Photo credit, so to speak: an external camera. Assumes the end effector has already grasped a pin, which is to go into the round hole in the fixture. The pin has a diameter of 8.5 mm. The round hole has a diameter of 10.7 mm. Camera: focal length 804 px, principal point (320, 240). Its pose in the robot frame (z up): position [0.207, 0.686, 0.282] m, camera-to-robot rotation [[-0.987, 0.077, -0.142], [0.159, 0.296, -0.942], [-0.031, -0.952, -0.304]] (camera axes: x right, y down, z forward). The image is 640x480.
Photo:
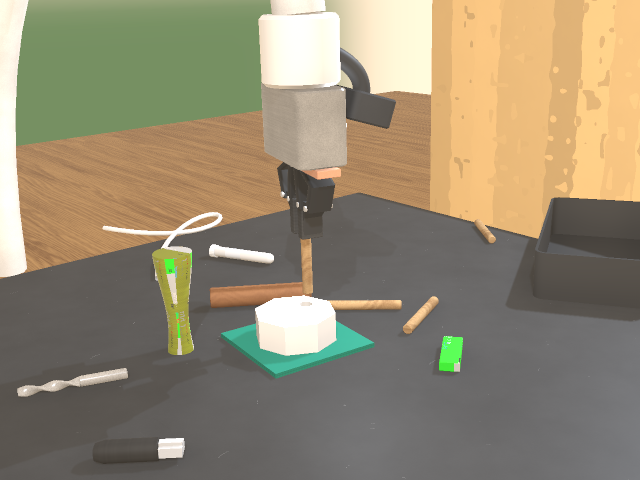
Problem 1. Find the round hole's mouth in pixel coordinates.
(305, 304)
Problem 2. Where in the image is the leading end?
(307, 292)
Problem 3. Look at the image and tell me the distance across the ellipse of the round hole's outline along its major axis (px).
13 px
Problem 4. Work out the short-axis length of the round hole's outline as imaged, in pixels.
5 px
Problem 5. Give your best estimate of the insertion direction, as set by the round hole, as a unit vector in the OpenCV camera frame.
[0.03, 0.95, 0.30]
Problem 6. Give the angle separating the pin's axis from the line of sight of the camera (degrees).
69 degrees
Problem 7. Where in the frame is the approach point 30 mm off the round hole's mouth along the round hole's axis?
(304, 270)
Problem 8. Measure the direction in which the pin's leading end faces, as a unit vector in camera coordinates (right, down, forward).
[0.03, 0.95, 0.30]
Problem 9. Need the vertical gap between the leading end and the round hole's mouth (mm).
9.8 mm
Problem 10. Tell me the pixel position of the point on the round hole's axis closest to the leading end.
(305, 293)
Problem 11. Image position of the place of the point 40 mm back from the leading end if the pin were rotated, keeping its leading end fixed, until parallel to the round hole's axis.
(306, 246)
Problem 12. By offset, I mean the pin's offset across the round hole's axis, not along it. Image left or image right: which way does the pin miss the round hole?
Image right
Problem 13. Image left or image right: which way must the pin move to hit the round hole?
Image left
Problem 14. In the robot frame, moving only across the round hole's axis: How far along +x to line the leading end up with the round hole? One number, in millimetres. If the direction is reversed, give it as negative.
+2.1
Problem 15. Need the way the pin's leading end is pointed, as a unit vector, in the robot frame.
[0.00, 0.00, -1.00]
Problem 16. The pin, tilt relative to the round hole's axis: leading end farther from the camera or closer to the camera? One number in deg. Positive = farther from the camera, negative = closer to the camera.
0
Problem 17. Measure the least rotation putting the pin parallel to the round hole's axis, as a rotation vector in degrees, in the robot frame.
[0, 0, 0]
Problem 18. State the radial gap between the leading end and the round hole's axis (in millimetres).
2.1 mm
